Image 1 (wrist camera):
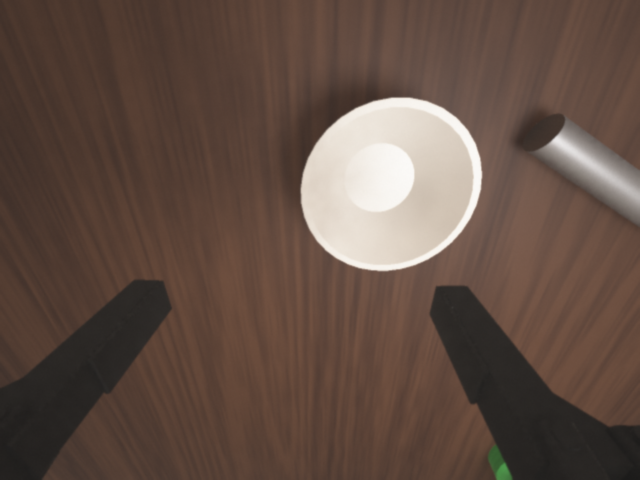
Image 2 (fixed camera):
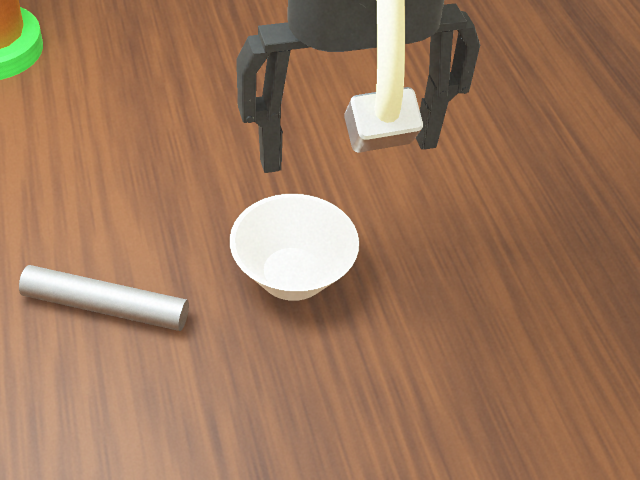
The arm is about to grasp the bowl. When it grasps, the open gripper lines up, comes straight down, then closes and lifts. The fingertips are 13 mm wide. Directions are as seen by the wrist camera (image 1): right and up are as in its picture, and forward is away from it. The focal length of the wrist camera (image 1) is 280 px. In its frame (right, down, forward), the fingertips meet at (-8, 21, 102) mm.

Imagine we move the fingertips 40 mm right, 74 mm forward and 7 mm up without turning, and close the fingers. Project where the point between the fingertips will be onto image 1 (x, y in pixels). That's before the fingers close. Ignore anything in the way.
(371, 262)

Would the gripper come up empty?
Yes
